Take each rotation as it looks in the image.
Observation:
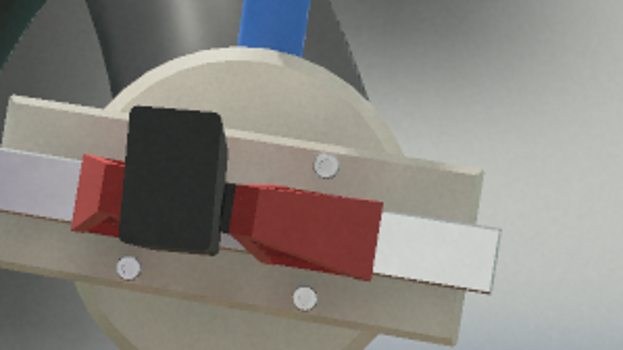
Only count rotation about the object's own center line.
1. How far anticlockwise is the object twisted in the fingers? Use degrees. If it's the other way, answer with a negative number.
4

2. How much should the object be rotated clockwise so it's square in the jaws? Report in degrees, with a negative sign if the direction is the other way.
4
